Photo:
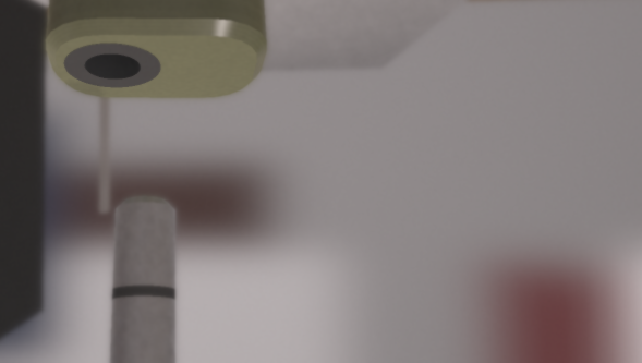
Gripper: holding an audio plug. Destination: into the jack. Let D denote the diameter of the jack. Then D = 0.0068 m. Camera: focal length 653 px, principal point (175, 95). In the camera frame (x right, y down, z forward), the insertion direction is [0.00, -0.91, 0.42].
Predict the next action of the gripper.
Move the audio plug 4 mm to the left and 4 mm further from the camera. Then guide it straight in.
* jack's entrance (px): (112, 66)
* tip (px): (145, 201)
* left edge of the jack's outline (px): (84, 65)
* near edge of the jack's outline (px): (112, 53)
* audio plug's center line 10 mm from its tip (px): (143, 300)
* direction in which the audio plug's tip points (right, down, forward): [0.00, -0.91, 0.42]
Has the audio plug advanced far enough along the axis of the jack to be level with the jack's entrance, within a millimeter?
no
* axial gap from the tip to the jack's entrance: 18 mm
